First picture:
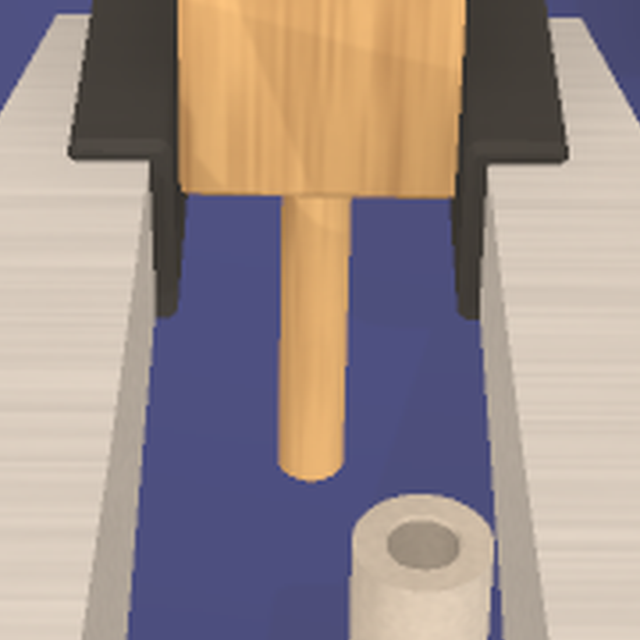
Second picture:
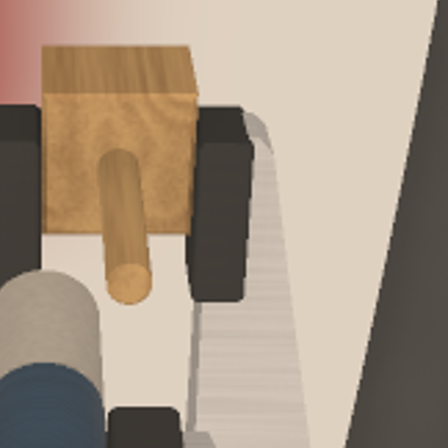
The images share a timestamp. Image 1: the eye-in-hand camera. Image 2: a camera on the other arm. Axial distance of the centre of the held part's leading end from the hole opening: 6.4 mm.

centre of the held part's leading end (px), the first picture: (310, 465)
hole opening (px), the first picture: (423, 541)
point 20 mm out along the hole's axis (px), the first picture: (435, 293)
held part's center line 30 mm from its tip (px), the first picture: (319, 47)
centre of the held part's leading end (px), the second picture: (129, 287)
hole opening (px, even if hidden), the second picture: (44, 320)
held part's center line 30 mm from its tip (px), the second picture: (116, 144)
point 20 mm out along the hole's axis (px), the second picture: (44, 220)
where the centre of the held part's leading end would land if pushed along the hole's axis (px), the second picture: (132, 321)
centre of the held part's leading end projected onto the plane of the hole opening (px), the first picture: (309, 541)

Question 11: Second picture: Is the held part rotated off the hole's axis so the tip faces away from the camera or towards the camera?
away

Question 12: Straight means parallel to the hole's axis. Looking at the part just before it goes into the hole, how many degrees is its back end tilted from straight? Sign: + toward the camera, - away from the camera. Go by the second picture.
+2°

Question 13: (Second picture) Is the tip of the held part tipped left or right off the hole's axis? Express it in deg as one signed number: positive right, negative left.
0

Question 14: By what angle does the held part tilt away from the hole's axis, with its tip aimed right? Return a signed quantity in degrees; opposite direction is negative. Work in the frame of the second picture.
0

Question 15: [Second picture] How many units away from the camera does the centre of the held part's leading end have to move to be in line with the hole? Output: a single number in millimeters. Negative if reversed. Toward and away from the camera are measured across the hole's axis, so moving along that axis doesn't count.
-0.5

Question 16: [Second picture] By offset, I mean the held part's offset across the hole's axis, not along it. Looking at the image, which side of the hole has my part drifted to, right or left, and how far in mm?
Right, 7.4 mm
